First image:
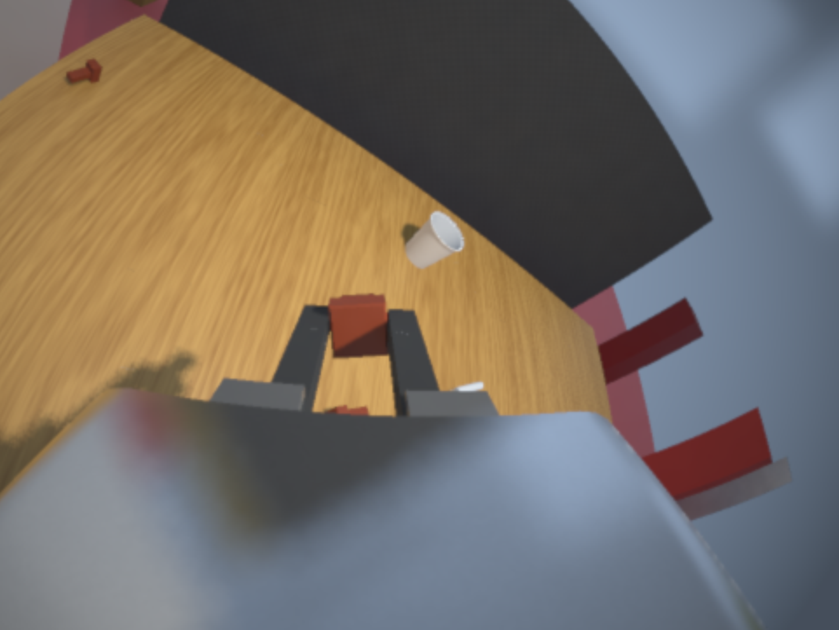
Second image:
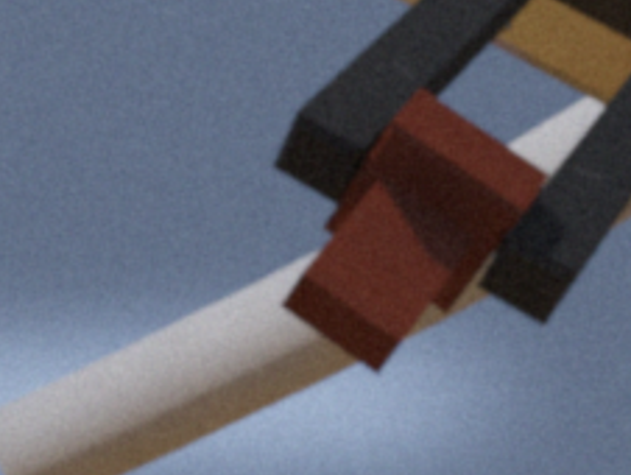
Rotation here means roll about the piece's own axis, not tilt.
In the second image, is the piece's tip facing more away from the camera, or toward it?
Toward
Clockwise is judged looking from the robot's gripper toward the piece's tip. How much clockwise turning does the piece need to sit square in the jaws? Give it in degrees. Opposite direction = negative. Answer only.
+6
